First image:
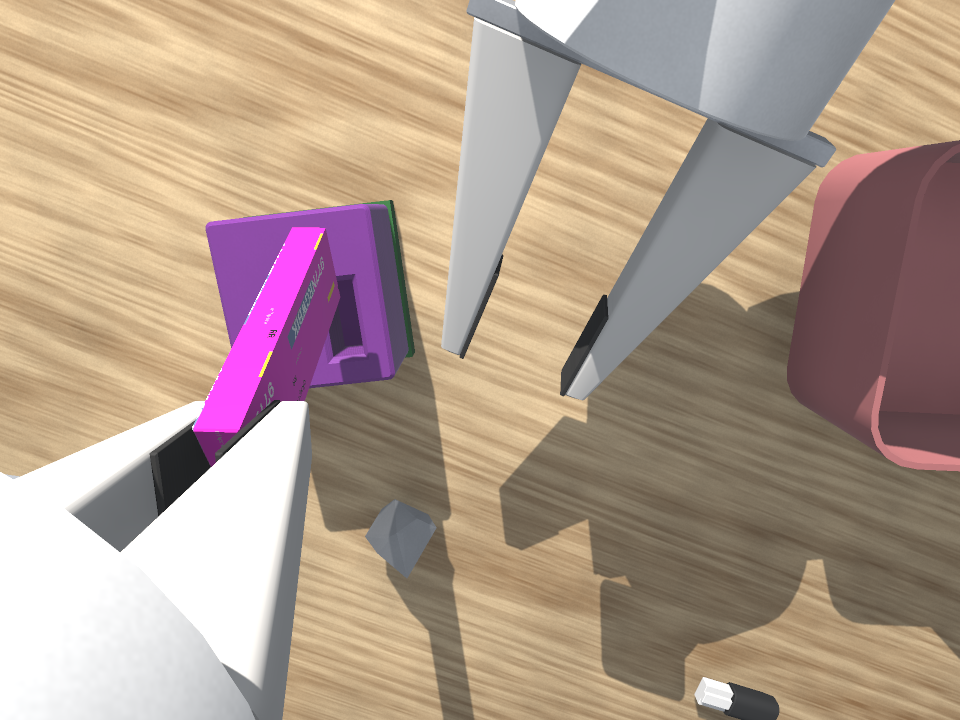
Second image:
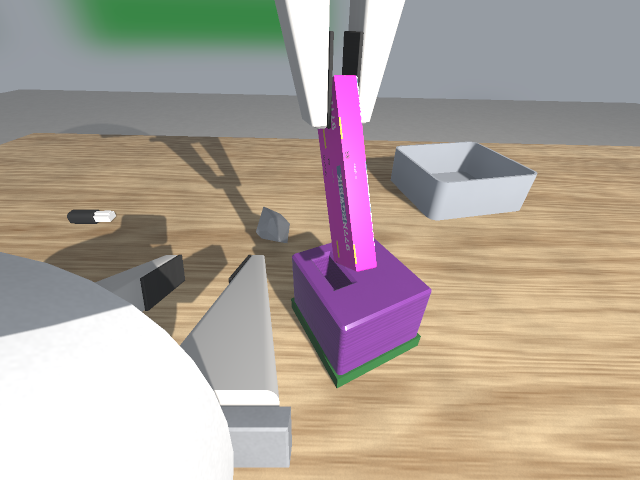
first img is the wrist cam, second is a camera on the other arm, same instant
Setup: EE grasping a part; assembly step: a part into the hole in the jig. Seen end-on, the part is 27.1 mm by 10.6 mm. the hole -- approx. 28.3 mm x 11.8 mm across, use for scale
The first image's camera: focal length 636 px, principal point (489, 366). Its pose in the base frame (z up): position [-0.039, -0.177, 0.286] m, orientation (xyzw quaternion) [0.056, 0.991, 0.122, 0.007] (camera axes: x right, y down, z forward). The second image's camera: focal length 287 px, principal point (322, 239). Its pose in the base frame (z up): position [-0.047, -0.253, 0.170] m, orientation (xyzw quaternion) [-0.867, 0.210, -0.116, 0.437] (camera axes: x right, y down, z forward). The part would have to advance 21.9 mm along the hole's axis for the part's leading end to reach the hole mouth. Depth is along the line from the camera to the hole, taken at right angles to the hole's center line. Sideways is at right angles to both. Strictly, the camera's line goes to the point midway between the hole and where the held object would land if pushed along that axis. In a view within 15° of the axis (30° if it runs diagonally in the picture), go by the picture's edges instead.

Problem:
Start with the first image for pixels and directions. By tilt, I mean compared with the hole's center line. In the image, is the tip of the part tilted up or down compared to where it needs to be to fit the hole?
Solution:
up

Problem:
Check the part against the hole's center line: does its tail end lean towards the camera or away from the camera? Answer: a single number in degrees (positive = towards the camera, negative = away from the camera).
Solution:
-17

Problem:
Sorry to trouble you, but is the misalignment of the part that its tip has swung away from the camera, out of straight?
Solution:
No

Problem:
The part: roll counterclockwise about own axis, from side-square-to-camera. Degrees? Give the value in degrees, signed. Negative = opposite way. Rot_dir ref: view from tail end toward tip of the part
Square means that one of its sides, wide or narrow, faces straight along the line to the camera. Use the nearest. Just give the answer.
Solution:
29

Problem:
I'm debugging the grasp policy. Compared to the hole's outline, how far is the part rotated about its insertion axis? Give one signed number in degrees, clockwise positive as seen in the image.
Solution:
6°

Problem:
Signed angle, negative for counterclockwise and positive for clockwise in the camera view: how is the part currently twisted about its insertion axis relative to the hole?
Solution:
6°
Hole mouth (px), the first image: (341, 319)
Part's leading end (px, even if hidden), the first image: (317, 262)
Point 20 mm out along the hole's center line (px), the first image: (328, 329)
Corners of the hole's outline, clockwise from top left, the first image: (318, 283), (350, 279), (363, 355), (332, 358)
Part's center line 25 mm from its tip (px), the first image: (298, 310)
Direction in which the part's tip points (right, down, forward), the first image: [0.04, -0.69, 0.73]
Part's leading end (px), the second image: (353, 264)
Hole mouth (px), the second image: (331, 269)
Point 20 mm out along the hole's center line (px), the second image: (333, 242)
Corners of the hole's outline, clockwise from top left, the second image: (312, 258), (329, 253), (352, 281), (334, 287)
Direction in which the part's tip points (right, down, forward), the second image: [0.13, 0.98, 0.14]
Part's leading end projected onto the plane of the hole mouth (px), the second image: (350, 295)
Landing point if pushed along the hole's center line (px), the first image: (333, 257)

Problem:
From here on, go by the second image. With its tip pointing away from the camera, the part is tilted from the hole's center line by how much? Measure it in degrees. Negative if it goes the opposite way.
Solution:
-27

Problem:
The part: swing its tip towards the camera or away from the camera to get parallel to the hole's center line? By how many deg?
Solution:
27 deg away

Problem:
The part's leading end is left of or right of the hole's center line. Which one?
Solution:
Right
